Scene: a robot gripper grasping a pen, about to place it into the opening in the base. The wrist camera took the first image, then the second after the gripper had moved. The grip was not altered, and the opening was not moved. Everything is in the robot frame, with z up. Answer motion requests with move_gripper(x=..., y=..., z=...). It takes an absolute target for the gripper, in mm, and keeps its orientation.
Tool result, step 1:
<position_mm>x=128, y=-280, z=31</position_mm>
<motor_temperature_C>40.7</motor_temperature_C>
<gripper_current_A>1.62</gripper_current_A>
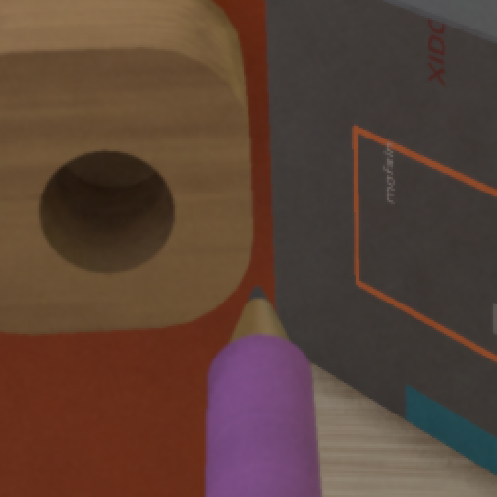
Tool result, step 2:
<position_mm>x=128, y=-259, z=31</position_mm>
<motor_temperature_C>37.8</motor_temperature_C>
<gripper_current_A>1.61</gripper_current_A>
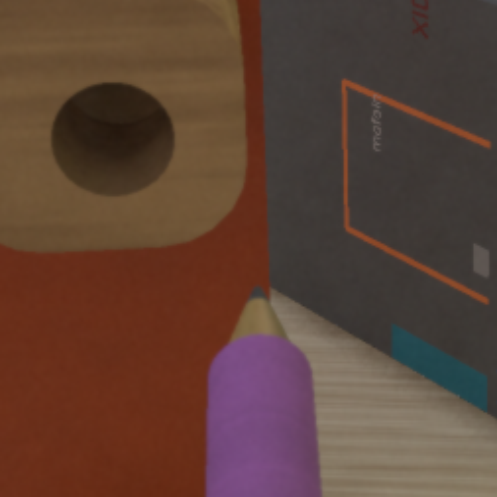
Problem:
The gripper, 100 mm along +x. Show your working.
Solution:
Now at x=128, y=-259, z=31
Move by x=100, y=0, z=0
x: 128 + 100 = 228
y: -259 + 0 = -259
z: 31 + 0 = 31
=> move_gripper(x=228, y=-259, z=31)
